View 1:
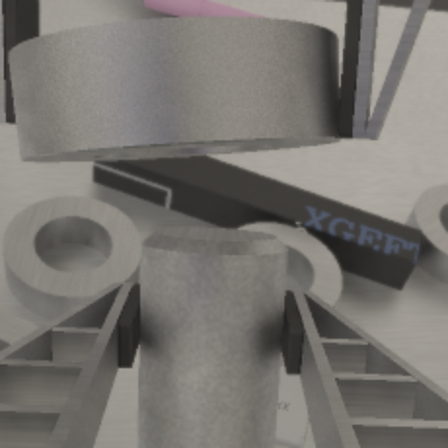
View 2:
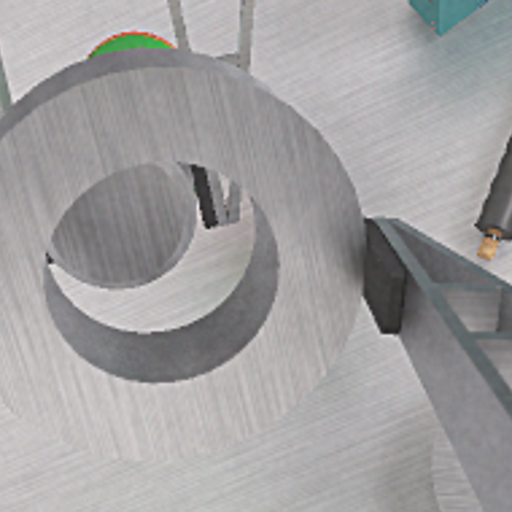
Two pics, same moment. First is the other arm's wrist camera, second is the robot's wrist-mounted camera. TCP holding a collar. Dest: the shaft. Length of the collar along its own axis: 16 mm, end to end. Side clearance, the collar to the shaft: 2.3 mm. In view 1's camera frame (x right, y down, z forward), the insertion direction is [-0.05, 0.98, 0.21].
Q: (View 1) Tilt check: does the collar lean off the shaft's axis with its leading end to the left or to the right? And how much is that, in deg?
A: 6 degrees right
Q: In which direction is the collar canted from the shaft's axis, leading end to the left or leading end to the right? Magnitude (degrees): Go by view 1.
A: 6 degrees right
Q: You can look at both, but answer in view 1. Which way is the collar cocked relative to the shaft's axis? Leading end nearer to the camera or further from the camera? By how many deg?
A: 2 degrees nearer
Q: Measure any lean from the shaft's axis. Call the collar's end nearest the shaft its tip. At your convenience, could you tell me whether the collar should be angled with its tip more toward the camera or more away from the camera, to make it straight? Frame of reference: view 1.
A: Away
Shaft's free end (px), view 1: (215, 233)
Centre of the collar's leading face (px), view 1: (183, 152)
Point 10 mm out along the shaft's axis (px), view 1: (218, 175)
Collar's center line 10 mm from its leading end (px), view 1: (178, 90)
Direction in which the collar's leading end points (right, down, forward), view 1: [0.06, 0.98, 0.19]
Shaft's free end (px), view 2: (115, 218)
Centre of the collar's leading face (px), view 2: (151, 235)
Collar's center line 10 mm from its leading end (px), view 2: (158, 260)
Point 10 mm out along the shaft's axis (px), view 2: (111, 239)
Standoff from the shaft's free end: 13.6 mm
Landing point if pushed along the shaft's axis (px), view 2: (152, 206)
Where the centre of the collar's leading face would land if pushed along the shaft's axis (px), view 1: (180, 232)
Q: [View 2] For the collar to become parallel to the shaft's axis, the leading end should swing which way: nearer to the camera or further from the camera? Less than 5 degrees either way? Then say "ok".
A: ok
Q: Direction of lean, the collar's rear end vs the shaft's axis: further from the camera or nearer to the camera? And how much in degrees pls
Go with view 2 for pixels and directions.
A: 1 degree nearer
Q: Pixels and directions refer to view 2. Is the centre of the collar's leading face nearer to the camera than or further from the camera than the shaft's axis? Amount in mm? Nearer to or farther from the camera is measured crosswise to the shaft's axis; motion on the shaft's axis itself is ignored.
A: 2.6 mm nearer
